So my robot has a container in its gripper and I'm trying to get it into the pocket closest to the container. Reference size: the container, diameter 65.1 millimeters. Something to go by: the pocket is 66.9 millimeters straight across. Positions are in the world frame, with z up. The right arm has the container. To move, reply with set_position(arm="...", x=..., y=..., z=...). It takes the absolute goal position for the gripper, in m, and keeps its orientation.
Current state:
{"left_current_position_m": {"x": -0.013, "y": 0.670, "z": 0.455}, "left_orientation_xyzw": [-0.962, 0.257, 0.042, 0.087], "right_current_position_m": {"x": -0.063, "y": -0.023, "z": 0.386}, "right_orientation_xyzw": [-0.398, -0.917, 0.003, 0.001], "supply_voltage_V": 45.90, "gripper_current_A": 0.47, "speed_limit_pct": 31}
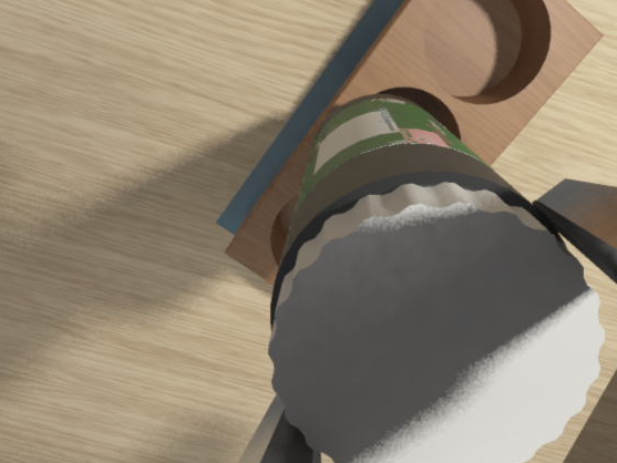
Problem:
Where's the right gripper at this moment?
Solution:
{"x": -0.063, "y": -0.023, "z": 0.386}

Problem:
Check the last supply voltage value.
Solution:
45.90 V
